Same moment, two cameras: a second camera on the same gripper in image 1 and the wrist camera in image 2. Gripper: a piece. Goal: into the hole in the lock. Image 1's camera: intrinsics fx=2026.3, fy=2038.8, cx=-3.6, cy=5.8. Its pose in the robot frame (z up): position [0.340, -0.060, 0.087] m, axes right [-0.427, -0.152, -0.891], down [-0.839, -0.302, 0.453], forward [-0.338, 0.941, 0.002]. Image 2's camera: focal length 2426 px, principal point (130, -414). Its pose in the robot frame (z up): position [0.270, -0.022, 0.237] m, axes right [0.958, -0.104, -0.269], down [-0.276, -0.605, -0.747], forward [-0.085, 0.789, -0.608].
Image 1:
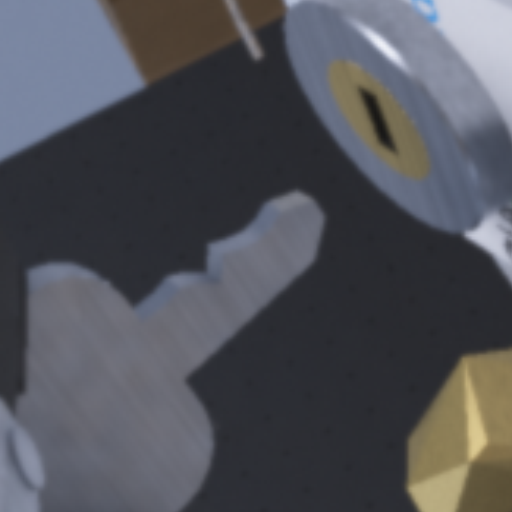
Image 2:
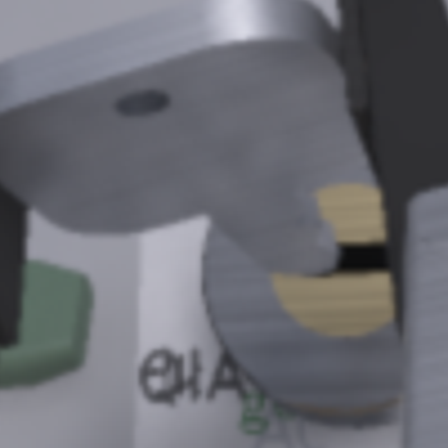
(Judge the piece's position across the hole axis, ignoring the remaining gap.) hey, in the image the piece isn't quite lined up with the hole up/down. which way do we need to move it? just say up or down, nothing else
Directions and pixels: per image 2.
up
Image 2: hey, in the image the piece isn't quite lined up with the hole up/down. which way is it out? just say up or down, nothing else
down
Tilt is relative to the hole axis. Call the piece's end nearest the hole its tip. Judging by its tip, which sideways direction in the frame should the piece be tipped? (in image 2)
Left
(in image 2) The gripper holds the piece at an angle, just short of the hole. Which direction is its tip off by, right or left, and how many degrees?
Right, 5 degrees
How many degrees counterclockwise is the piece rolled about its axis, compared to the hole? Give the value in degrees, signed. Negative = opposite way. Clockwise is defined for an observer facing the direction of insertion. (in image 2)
+11
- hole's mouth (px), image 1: (378, 119)
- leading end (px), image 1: (311, 204)
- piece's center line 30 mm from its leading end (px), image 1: (60, 431)
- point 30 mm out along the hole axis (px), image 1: (126, 320)
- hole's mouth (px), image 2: (345, 259)
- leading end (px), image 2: (318, 257)
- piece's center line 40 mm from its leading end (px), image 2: (140, 81)
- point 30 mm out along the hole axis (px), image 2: (259, 137)
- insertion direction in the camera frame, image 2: [0.29, 0.53, 0.80]
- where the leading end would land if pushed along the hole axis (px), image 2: (347, 296)
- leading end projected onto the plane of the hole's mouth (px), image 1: (400, 132)
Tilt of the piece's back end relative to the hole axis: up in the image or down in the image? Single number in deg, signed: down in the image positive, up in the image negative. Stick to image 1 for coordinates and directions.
+3
